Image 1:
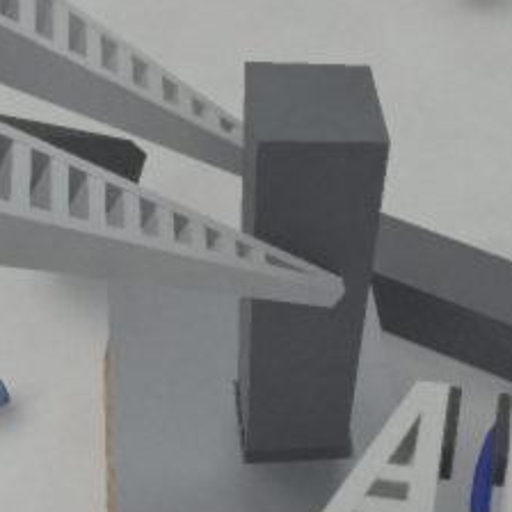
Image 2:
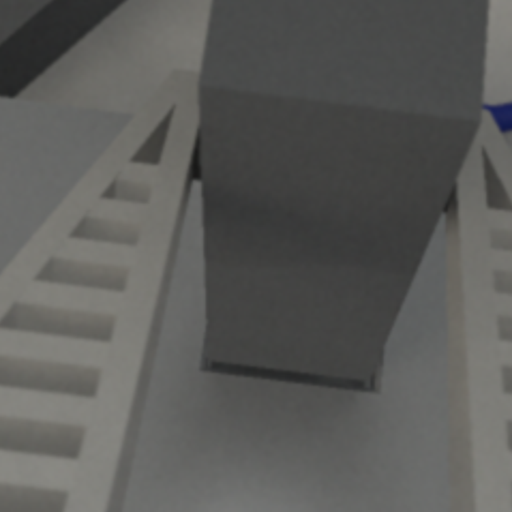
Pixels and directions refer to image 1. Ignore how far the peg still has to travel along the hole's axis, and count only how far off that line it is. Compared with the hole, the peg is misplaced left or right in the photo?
Left
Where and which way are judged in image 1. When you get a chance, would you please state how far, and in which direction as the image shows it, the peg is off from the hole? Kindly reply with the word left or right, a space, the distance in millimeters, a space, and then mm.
left 1 mm
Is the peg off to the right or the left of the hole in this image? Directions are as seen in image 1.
The left
